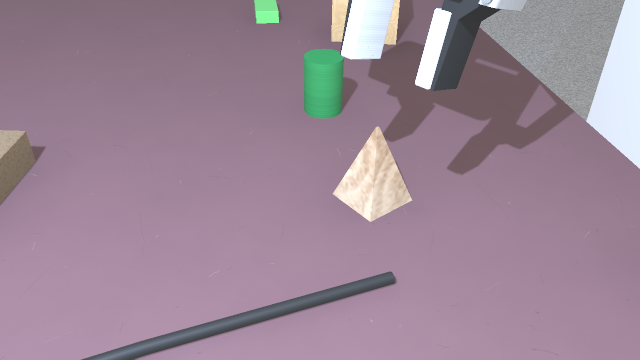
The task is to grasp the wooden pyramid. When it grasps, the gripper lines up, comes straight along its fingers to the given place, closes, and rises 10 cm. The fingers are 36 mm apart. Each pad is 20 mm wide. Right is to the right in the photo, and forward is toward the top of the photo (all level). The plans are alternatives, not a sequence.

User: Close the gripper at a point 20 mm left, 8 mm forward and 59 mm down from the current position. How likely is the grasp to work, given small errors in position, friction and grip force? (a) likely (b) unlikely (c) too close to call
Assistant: b

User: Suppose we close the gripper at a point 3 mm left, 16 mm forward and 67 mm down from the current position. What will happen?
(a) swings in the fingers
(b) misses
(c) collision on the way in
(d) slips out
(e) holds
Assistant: e

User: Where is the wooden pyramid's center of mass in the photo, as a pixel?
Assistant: (373, 180)

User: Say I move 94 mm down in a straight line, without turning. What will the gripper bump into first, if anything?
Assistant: The wooden pyramid

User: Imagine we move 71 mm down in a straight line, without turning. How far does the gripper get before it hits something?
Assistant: About 50 mm

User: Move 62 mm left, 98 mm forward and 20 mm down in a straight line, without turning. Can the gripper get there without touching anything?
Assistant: Yes

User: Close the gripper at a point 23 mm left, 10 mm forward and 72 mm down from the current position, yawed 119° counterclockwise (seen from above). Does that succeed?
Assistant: No.

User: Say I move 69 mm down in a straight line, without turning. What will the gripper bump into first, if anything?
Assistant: The wooden pyramid

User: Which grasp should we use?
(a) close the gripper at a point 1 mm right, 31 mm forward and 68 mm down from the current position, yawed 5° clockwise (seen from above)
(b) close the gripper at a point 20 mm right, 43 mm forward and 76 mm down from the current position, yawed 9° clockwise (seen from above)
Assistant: (a)

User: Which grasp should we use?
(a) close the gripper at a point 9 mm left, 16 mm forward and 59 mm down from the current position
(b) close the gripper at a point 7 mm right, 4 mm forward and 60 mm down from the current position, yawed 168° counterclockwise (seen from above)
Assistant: (a)
